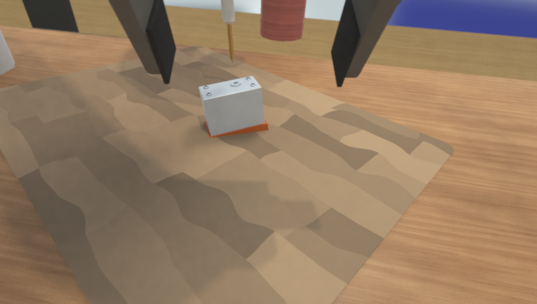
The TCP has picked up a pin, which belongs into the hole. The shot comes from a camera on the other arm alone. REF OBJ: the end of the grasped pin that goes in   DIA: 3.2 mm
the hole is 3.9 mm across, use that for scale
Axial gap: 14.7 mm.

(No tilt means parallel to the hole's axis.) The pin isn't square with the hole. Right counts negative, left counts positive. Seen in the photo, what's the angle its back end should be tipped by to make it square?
3°
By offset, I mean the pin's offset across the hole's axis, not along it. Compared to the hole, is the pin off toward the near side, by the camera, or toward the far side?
Toward the far side, 3.2 mm.
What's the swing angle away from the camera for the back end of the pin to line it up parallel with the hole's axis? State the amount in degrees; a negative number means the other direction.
-3
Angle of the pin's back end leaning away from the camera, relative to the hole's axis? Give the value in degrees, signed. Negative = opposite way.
+3
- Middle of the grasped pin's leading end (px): (232, 63)
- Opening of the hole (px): (235, 82)
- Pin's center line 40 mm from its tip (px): (227, 6)
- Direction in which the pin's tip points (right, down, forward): [0.03, 0.82, 0.57]
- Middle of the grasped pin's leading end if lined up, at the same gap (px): (233, 64)
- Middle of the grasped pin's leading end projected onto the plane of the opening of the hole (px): (235, 80)
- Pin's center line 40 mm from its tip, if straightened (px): (224, 7)
